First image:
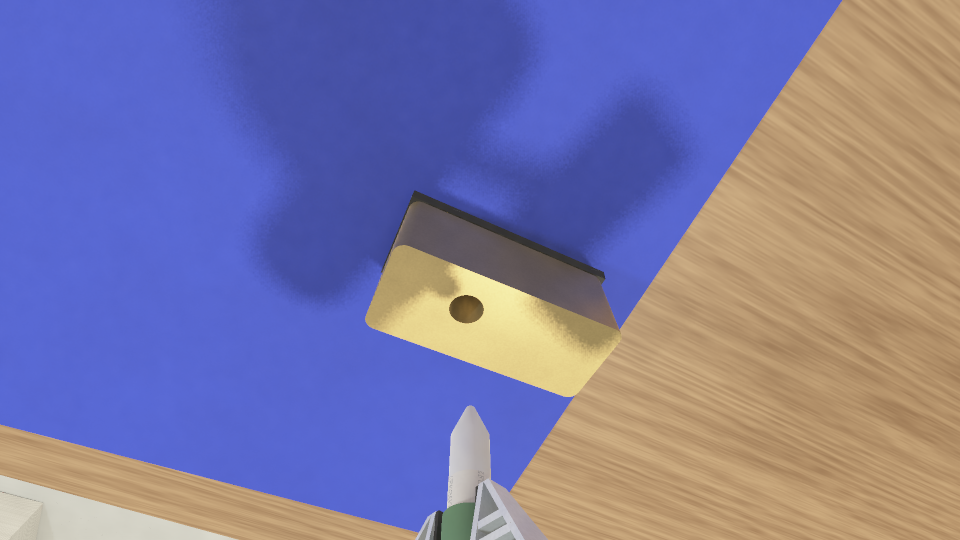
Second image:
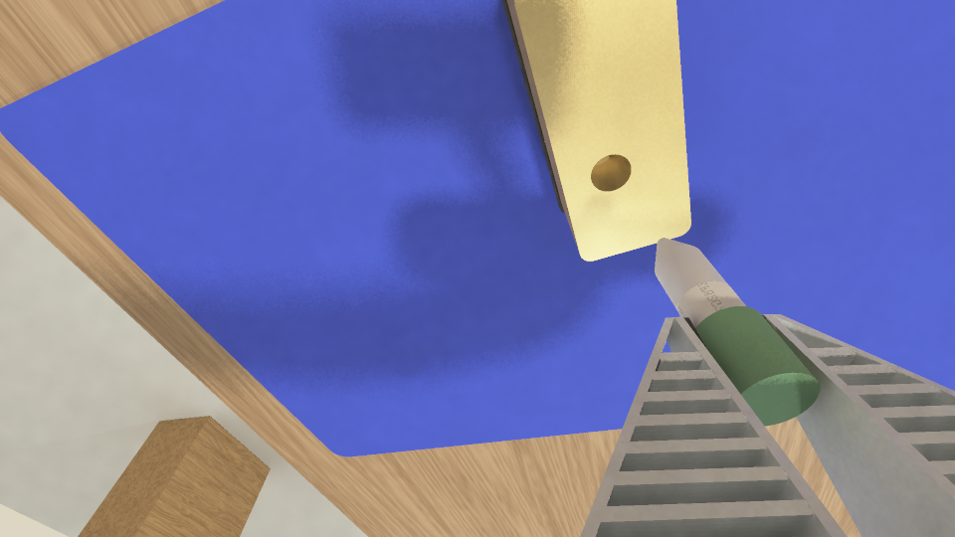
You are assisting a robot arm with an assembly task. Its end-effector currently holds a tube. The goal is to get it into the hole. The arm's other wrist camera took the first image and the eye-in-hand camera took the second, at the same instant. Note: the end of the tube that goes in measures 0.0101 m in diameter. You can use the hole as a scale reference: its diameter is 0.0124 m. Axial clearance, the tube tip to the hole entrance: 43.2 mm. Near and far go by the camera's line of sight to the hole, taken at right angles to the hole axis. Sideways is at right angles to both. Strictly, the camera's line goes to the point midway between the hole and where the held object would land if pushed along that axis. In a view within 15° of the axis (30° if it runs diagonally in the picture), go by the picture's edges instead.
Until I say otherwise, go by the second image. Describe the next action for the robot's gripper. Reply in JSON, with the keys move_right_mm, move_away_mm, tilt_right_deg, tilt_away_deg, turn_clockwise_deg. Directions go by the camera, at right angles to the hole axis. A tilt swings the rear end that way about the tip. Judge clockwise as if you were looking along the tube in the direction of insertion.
{"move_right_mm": -1.9, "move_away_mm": 2.9, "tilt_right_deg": -2, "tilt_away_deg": 2, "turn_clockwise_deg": 0}
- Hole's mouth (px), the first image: (466, 309)
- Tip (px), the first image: (470, 408)
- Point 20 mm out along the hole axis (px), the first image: (464, 346)
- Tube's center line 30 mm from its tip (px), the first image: (469, 518)
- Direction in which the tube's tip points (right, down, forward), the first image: [-0.01, -0.55, 0.84]
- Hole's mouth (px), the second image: (611, 173)
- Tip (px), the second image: (662, 242)
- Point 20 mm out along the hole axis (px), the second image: (630, 205)
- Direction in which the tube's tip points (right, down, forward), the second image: [-0.03, -0.57, 0.82]
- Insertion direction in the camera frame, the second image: [-0.03, -0.61, 0.79]
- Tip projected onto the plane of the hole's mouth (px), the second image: (612, 162)
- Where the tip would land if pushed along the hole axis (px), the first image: (474, 314)
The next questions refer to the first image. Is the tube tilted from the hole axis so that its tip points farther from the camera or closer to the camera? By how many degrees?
Closer, 2°
